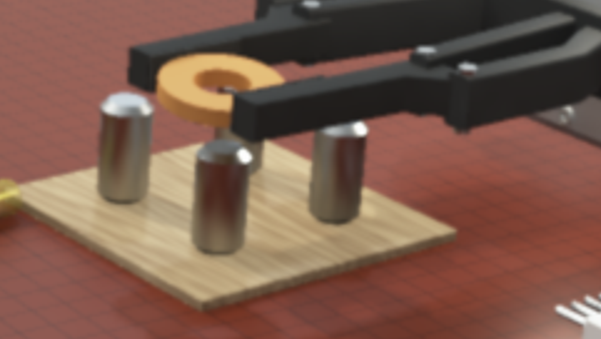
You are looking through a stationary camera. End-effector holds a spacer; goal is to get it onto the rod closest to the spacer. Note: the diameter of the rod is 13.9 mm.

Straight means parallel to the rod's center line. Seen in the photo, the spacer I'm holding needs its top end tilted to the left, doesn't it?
Yes

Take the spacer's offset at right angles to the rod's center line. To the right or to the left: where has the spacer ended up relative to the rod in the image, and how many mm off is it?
To the left, 1.7 mm

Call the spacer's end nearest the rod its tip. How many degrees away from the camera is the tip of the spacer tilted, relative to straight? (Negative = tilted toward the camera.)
6°

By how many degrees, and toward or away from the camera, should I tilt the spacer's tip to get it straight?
6 degrees, toward the camera.

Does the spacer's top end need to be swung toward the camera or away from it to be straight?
The top end needs to be swung away from the camera.
